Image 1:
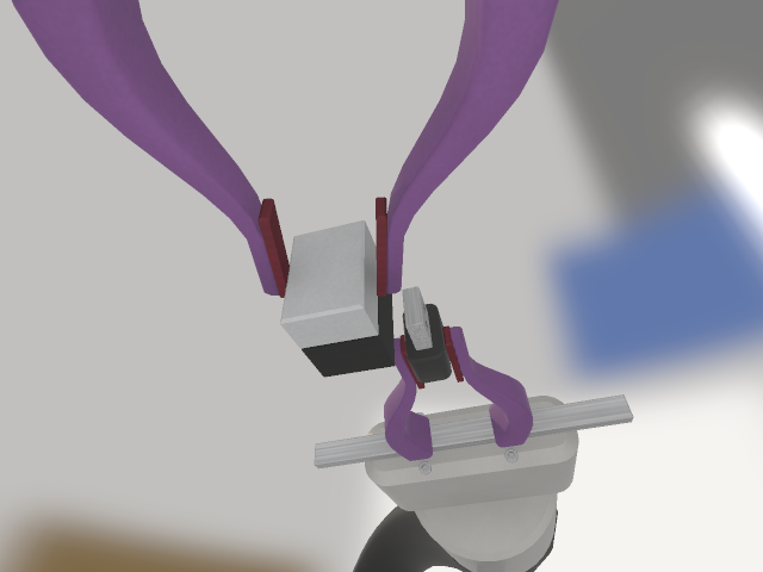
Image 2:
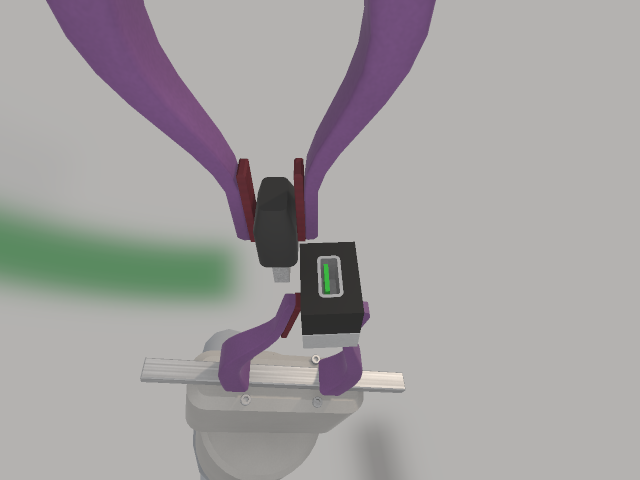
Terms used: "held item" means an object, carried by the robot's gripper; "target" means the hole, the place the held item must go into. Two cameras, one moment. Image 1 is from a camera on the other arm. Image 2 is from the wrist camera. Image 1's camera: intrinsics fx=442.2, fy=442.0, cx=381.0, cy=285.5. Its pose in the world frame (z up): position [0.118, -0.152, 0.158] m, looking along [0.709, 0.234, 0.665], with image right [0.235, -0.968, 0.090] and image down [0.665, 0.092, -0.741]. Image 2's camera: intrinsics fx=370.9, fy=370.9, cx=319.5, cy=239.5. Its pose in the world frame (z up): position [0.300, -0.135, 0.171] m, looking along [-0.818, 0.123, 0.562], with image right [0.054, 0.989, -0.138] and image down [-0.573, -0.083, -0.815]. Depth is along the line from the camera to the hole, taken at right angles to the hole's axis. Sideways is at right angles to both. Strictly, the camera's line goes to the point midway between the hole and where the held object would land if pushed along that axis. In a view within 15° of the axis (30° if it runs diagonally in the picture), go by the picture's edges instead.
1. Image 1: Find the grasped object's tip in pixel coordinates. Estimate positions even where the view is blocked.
(412, 305)

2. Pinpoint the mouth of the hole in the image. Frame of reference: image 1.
(359, 327)

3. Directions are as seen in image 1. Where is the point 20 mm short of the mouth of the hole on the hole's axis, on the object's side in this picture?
(381, 365)

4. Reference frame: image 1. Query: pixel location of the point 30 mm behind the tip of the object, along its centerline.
(434, 362)

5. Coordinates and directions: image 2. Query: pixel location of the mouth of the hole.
(329, 275)

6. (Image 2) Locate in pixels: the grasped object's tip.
(283, 266)

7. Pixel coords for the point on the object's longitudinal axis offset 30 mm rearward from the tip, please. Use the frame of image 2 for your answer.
(274, 194)

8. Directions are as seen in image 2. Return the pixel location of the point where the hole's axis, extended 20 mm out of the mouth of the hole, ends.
(331, 232)

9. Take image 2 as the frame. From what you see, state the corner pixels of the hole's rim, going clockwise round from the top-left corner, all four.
(320, 258), (336, 258), (340, 294), (322, 294)

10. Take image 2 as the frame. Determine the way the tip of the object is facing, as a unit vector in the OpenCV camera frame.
[-0.01, 0.62, 0.78]

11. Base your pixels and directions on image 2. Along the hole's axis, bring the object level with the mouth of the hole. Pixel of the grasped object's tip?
(283, 266)

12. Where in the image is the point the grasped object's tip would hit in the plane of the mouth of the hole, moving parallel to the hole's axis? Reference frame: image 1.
(412, 305)

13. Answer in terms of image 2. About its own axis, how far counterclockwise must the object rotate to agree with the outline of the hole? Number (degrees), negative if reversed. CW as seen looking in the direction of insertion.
2

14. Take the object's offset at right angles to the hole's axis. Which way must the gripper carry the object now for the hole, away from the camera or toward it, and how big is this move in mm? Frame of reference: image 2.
Toward the camera, 4.1 mm.

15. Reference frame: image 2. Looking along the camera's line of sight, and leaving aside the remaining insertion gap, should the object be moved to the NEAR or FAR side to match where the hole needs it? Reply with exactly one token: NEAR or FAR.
NEAR

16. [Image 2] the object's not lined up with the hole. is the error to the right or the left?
to the left
